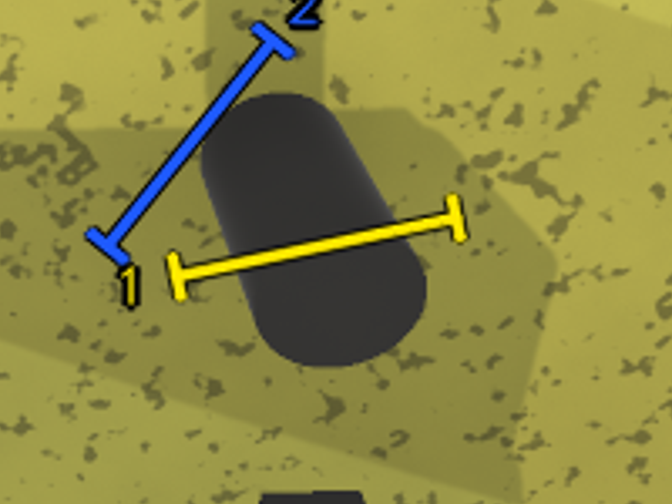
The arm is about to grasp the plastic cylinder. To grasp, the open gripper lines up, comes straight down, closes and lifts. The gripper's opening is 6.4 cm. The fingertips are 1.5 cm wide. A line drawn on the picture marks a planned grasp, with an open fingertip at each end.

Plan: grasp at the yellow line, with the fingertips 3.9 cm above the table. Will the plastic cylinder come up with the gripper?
Yes
